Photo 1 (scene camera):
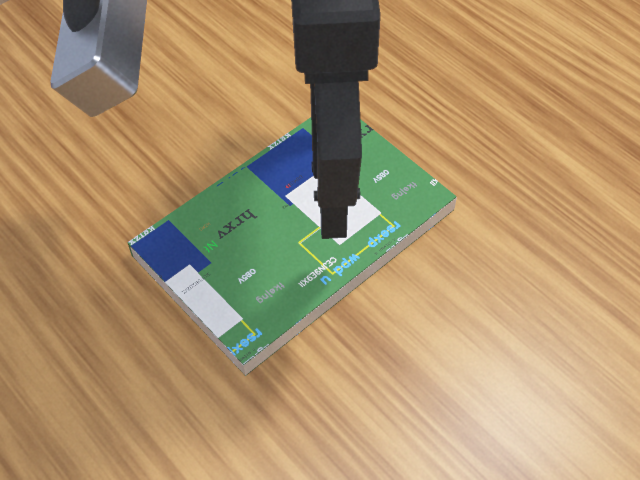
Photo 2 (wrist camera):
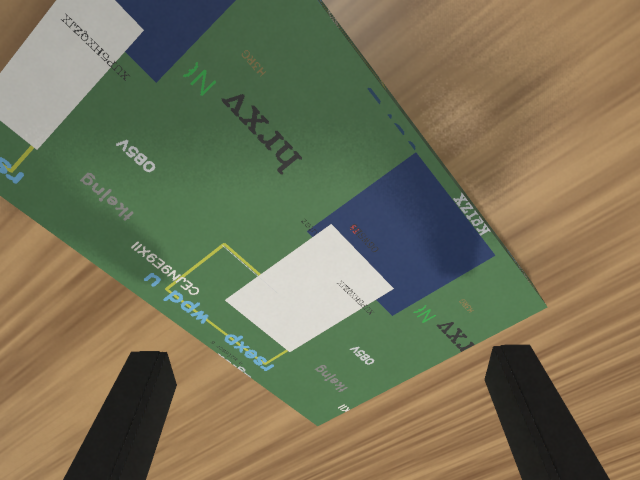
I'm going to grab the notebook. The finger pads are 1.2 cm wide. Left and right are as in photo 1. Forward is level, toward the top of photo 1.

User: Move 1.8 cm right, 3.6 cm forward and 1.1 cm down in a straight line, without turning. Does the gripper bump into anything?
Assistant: No.
